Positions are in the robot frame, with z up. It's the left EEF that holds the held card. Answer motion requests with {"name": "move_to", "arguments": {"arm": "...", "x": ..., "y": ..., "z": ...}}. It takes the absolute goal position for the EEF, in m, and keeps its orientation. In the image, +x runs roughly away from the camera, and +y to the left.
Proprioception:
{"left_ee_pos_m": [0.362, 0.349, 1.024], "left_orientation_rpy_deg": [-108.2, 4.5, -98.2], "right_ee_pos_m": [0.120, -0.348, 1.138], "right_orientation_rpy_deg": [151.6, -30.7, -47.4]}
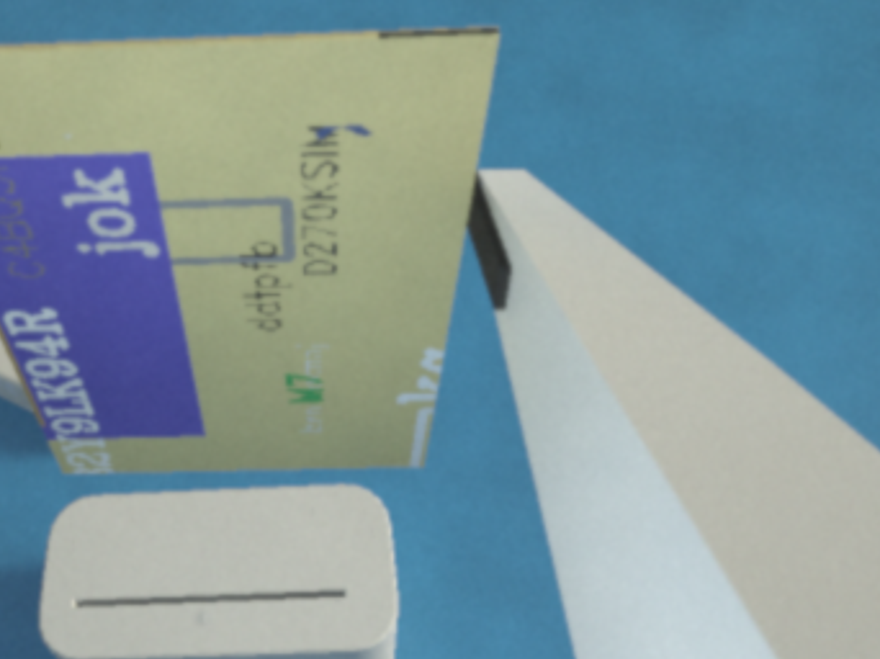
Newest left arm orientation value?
[-108.2, 4.5, -98.2]

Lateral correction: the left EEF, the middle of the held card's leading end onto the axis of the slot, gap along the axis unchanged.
{"name": "move_to", "arguments": {"arm": "left", "x": 0.366, "y": 0.361, "z": 1.024}}
